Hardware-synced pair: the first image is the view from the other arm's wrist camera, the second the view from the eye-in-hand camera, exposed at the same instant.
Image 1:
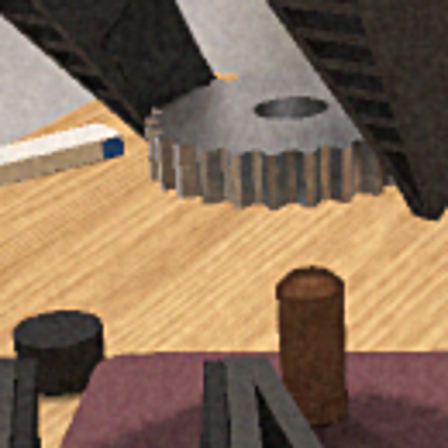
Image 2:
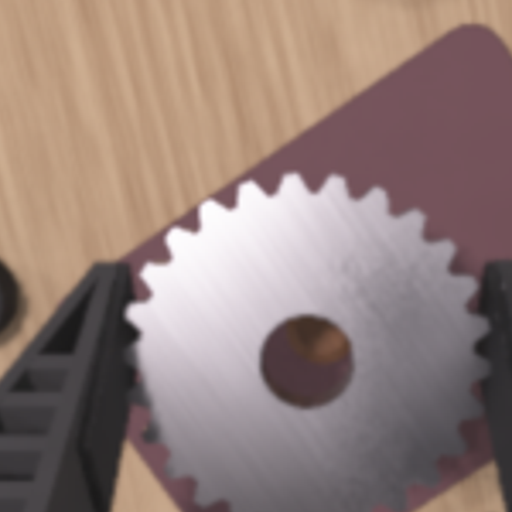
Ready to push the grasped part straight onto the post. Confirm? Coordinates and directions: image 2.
Not yet. Shift the grasped part 3 mm right. Then push it straight on.
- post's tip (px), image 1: (309, 274)
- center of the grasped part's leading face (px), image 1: (292, 159)
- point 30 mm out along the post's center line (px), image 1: (303, 113)
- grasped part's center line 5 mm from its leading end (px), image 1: (291, 132)
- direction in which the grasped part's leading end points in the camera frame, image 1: [0.09, 0.87, 0.49]
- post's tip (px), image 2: (322, 329)
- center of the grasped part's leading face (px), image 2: (307, 351)
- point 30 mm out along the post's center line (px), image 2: (326, 358)
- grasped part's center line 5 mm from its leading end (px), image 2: (307, 356)
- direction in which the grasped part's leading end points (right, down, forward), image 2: [0.00, -0.15, 0.99]
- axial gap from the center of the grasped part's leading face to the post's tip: 21 mm
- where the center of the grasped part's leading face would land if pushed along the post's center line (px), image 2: (307, 331)
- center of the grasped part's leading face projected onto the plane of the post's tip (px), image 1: (297, 272)
